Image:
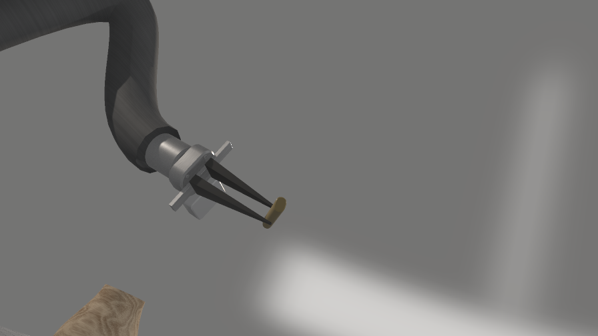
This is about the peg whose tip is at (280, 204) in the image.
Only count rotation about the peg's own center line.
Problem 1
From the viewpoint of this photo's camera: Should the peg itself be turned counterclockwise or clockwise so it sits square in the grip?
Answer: clockwise
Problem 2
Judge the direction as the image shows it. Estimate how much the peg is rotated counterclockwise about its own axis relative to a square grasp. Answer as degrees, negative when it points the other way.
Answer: +18
